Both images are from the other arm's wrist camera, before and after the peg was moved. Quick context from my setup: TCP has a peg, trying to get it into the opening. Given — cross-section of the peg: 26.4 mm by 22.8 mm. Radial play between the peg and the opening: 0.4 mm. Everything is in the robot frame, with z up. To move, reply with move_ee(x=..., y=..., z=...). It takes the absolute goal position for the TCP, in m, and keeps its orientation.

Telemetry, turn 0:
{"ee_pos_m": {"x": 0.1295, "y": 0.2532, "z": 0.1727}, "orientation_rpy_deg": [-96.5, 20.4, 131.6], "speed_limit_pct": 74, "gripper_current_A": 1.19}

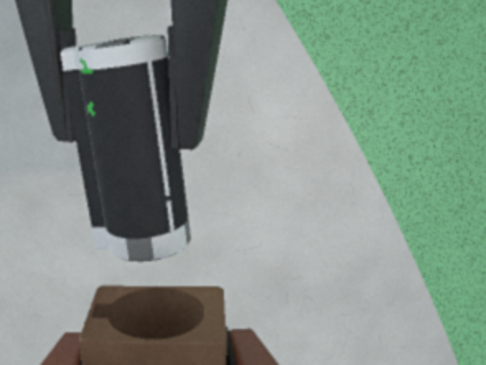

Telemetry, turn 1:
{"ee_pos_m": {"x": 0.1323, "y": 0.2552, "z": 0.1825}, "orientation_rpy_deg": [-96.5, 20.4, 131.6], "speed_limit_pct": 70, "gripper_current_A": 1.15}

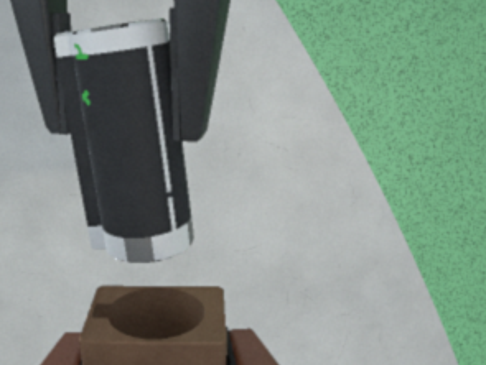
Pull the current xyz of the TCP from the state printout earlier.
{"x": 0.1323, "y": 0.2552, "z": 0.1825}

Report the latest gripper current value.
1.15 A

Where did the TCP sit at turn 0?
{"x": 0.1295, "y": 0.2532, "z": 0.1727}
